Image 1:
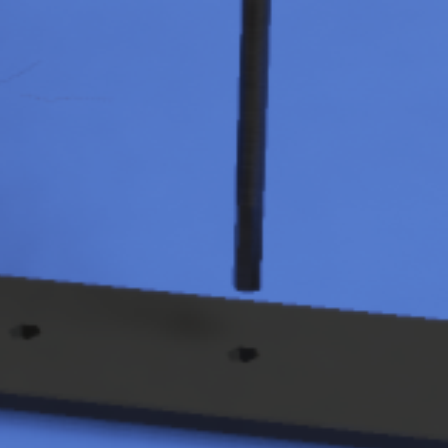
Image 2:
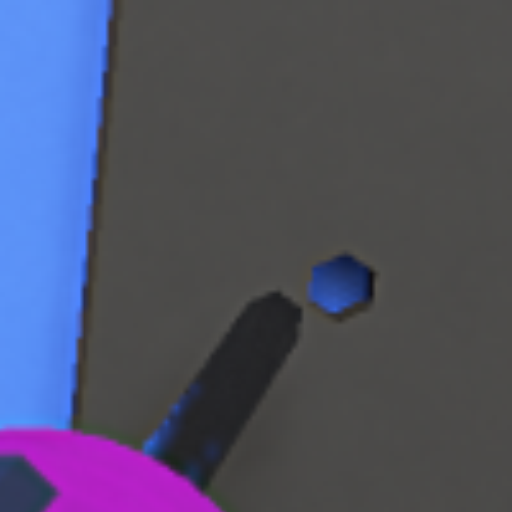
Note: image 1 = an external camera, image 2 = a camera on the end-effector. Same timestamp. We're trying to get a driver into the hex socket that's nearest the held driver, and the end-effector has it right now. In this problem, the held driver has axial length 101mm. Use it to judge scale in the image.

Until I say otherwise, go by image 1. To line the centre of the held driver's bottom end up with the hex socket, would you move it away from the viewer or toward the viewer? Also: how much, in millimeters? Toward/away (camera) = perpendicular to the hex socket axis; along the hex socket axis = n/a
4 mm toward

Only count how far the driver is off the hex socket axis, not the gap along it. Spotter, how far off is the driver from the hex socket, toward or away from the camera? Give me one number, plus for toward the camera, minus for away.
-4 mm

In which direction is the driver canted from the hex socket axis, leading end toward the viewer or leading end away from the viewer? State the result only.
toward

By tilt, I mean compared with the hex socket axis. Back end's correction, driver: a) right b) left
b

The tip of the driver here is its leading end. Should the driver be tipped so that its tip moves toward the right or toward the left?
Its tip should move toward the right.

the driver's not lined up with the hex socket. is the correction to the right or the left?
to the left
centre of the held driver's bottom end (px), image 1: [246, 289]
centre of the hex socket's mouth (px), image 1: [243, 354]
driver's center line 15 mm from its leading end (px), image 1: [250, 160]
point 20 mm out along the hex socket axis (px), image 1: [238, 194]
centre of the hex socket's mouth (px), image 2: [342, 287]
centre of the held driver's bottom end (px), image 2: [274, 319]
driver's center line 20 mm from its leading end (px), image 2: [212, 412]
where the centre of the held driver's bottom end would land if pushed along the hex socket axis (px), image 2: [263, 293]
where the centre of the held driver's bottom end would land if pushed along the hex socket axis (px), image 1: [247, 337]

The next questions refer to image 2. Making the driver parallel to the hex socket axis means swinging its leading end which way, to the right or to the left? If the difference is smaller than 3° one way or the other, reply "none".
left

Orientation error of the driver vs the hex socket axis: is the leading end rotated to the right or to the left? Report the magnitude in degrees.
14.2° right
